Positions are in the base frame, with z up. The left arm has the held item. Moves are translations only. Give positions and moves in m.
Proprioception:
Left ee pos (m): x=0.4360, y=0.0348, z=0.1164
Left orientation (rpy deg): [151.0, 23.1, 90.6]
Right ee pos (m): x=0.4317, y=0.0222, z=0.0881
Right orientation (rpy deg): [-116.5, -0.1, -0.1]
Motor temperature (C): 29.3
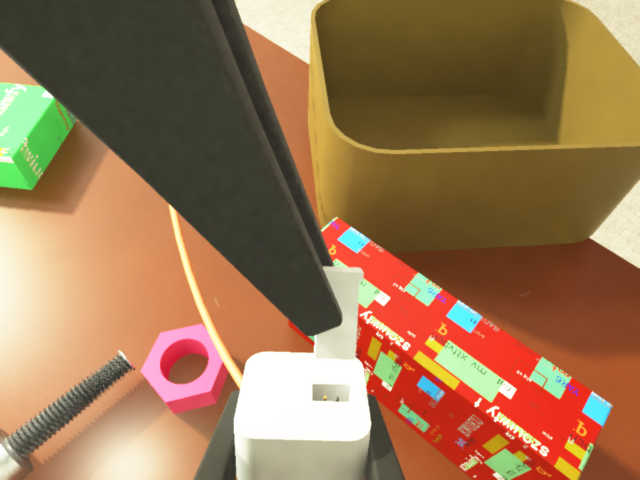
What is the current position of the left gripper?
x=0.4360, y=0.0348, z=0.1164
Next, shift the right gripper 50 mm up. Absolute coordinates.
x=0.4317, y=0.0222, z=0.1381
